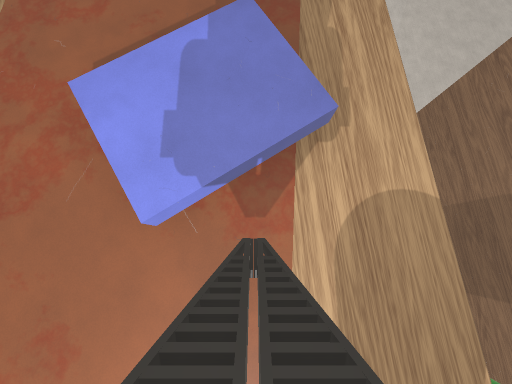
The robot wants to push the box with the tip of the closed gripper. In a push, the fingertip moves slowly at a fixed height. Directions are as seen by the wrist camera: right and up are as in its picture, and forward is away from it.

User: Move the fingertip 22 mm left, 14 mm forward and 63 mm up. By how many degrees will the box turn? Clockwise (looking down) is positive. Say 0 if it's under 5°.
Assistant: 0
